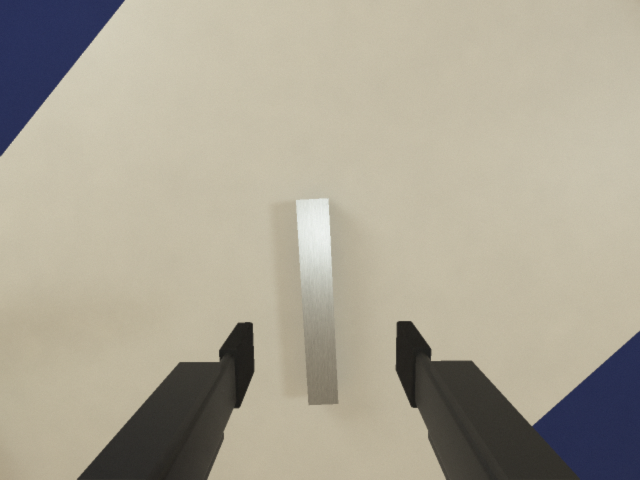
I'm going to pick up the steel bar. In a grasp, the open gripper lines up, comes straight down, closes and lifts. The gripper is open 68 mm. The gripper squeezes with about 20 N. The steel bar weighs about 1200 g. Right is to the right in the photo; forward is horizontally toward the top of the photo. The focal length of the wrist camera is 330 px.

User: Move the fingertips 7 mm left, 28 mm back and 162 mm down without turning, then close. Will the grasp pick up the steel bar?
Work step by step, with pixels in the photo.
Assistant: Open fingertips: (282, 300) and (352, 299)
Their height above the table: 16 mm
Way in: clear.
The fingers overlap it by 9 mm from their tips.
Width at the pads: 30 mm
Once gripped, the pads press on it head-on.
Weight: about 1200 g
Center of mass: (318, 301), 3 mm horizontally from the middle of where it's gripped
The pads can hold that.
Answer: Yes

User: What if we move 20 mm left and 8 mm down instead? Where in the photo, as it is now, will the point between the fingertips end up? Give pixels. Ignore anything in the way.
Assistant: (285, 339)

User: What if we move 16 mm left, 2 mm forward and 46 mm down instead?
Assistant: (298, 310)

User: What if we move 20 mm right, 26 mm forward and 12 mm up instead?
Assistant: (370, 301)

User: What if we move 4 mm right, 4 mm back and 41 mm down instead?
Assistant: (331, 323)
